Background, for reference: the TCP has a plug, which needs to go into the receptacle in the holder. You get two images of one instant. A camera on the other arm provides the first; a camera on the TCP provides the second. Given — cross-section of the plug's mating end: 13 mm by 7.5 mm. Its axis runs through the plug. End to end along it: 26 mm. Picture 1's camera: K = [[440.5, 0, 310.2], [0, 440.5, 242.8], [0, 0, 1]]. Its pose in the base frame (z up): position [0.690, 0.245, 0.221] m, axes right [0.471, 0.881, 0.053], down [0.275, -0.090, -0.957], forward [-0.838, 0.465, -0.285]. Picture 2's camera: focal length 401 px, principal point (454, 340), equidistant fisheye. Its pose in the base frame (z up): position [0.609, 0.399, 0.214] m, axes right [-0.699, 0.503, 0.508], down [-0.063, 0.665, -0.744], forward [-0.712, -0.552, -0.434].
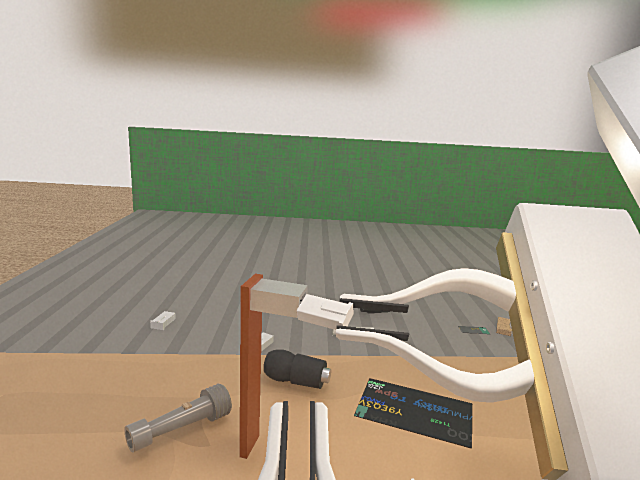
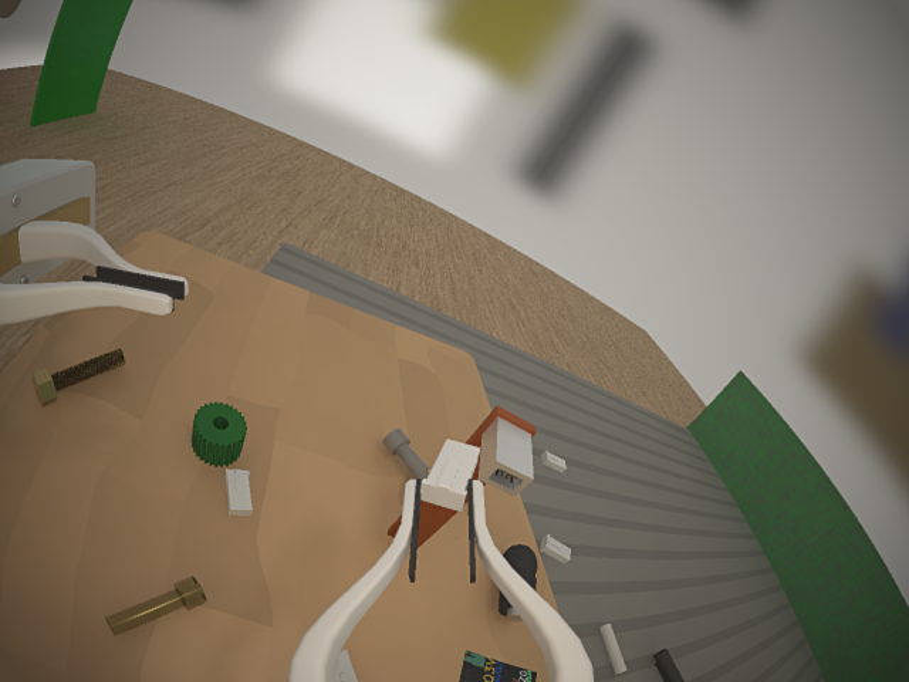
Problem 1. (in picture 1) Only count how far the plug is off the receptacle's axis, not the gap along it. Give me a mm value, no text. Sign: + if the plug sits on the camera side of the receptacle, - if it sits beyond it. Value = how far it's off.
27.3
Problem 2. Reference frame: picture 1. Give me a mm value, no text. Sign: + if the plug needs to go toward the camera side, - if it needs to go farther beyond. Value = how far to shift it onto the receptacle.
-27.3
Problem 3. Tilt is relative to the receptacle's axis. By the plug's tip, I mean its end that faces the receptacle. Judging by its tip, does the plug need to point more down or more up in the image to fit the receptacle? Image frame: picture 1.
down
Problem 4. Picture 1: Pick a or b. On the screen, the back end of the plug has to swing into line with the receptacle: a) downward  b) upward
b
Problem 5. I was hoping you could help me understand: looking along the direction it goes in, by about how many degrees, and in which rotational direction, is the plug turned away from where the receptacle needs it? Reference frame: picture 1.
23° counterclockwise
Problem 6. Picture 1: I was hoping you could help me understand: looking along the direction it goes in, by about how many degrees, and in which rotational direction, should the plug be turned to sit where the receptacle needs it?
23° clockwise
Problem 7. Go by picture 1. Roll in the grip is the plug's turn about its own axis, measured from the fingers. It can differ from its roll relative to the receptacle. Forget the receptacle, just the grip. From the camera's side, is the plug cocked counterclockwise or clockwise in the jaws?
clockwise
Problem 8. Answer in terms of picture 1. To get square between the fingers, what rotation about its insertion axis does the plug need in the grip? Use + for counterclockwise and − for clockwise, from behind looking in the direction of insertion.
8°
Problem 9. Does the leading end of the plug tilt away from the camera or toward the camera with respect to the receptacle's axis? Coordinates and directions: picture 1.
away
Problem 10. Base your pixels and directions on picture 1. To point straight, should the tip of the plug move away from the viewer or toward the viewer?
toward
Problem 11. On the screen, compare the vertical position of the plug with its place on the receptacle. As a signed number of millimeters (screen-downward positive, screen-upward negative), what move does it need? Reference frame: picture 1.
-3.0 mm
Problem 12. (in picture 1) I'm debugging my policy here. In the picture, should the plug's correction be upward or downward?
Upward
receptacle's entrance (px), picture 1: (302, 301)
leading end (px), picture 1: (302, 306)
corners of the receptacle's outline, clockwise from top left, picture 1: (306, 291), (305, 302), (299, 311), (300, 299)
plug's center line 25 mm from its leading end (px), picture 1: (346, 318)
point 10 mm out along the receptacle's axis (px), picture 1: (319, 303)
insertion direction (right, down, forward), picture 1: [-0.97, -0.12, 0.23]
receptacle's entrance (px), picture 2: (505, 479)
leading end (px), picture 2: (461, 450)
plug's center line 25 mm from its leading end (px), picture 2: (442, 495)
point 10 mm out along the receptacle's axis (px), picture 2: (505, 497)
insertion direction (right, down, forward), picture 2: [0.11, -0.44, 0.89]
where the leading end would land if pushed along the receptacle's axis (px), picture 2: (463, 439)
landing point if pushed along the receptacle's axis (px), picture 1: (290, 304)
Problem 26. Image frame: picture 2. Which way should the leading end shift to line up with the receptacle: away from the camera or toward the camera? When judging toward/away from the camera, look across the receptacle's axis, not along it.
away
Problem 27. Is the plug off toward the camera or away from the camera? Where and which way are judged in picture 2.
toward the camera
